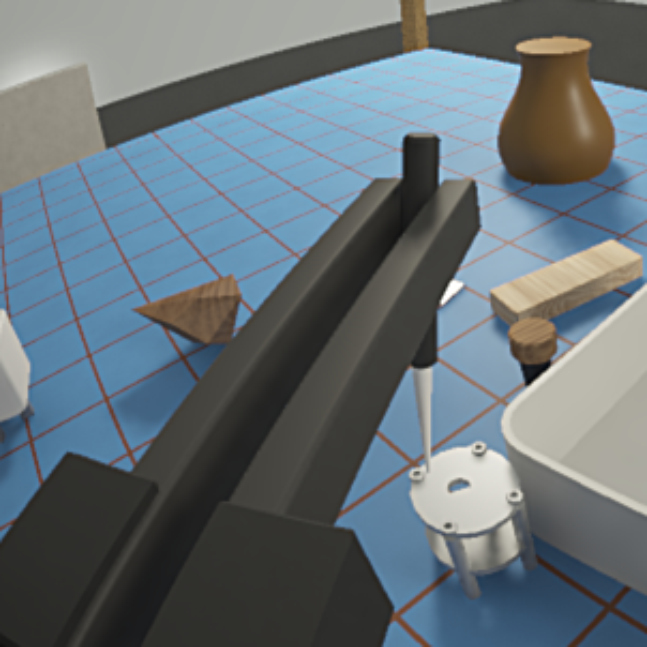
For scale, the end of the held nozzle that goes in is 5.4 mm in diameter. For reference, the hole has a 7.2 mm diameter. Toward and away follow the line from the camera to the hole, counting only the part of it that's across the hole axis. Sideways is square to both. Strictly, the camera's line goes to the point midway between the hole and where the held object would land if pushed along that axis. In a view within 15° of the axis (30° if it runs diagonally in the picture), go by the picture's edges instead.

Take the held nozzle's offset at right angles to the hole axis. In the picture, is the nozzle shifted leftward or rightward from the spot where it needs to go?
It's shifted leftward.
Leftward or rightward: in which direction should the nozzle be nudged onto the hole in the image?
Rightward
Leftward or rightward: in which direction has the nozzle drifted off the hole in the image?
Leftward
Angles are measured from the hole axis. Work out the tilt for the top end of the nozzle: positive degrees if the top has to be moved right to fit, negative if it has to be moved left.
-10°
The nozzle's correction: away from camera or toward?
Away from the camera.
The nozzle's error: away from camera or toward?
Toward the camera.
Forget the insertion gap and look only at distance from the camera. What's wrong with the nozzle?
Too close to the camera.
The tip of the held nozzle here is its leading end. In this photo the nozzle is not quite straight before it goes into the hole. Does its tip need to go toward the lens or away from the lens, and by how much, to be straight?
Away from the lens, 6°
